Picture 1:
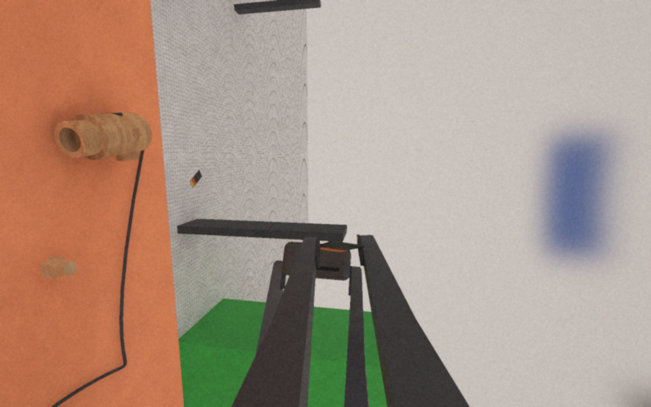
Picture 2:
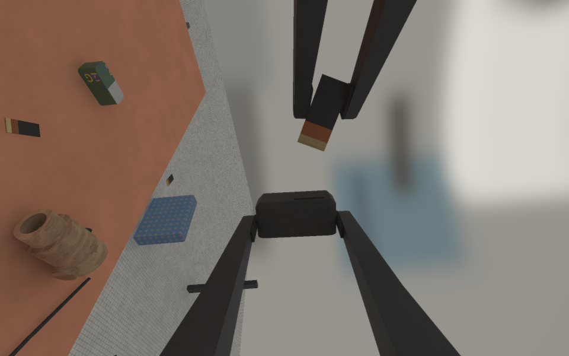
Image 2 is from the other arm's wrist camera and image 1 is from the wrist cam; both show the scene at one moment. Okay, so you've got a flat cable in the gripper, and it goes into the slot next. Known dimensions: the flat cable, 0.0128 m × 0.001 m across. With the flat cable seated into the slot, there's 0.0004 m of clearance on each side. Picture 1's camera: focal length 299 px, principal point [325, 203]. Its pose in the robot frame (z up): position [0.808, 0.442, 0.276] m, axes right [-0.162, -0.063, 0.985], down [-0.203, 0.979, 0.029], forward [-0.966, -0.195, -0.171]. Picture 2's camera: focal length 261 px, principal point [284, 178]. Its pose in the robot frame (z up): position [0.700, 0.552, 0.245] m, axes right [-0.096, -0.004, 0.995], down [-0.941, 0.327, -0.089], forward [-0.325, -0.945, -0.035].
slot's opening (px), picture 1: [325, 268]
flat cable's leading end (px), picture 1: [326, 249]
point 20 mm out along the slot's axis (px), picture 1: [320, 265]
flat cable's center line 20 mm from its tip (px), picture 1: [340, 245]
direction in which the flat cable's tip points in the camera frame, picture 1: [-0.27, 0.21, 0.94]
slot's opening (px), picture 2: [308, 198]
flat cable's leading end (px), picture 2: [310, 146]
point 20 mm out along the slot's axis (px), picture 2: [306, 153]
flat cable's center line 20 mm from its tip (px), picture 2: [327, 102]
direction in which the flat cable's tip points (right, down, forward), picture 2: [-0.33, 0.90, 0.27]
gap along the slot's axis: 21.9 mm
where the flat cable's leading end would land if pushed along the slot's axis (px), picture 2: [312, 193]
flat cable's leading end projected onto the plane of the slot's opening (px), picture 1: [331, 254]
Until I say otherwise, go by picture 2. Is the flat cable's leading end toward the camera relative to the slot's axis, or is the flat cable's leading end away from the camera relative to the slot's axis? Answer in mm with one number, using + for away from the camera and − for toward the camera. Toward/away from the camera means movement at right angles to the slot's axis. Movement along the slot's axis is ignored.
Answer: 7.2
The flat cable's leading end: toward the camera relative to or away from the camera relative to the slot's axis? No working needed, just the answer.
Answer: away
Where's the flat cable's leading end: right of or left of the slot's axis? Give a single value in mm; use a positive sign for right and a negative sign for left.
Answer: 1.8
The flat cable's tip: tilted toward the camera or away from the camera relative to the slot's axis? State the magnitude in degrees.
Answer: 0.5 degrees away
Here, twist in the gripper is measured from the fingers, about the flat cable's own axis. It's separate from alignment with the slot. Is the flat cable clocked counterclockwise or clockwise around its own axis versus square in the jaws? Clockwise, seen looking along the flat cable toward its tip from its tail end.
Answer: clockwise
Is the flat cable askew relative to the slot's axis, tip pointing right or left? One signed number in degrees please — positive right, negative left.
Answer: -23.1
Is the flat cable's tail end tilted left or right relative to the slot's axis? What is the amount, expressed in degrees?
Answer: 23.1 degrees right
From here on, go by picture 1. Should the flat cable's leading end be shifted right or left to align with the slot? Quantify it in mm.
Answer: 2.8 mm left
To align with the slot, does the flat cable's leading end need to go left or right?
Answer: left
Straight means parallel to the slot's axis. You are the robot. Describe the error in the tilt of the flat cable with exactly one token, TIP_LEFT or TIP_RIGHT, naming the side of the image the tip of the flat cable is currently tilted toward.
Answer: TIP_LEFT
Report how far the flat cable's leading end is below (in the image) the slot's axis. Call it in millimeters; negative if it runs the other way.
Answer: -6.9
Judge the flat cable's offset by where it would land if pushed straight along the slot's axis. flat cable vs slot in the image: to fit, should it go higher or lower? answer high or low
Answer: low
